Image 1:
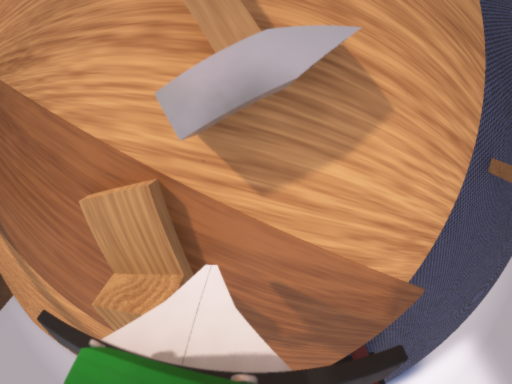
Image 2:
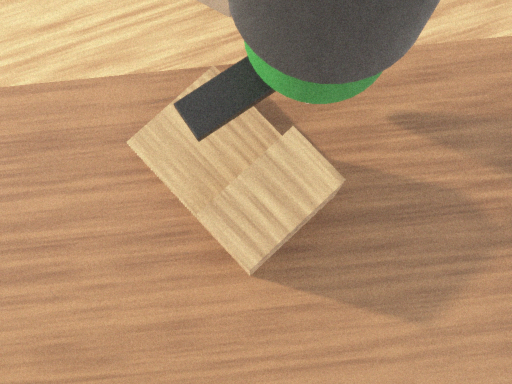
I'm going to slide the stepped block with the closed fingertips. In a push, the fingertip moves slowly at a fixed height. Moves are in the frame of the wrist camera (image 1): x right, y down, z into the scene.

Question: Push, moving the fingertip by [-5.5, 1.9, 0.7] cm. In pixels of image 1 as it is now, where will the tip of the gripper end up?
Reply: [125, 283]

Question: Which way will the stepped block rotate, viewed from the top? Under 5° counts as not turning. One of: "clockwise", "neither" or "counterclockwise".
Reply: neither
